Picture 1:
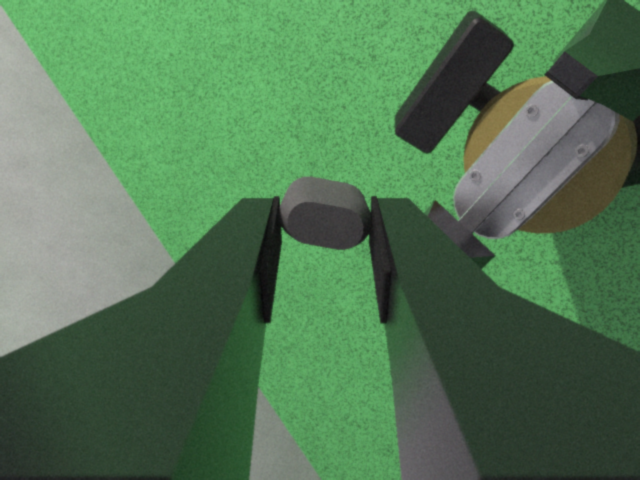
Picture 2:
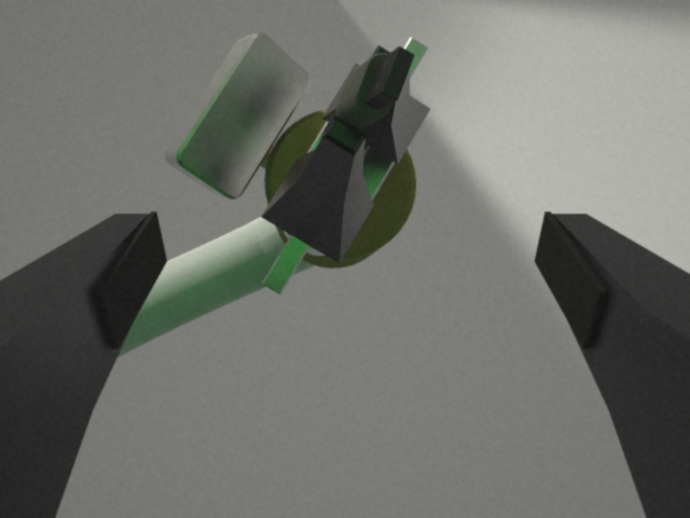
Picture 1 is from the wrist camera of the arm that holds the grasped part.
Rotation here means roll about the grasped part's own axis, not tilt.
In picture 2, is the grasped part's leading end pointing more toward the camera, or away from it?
toward

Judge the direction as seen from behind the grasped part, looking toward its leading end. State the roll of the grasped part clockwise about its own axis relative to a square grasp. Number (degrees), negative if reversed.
+11

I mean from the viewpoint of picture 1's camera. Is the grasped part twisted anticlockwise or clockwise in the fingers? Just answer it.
clockwise
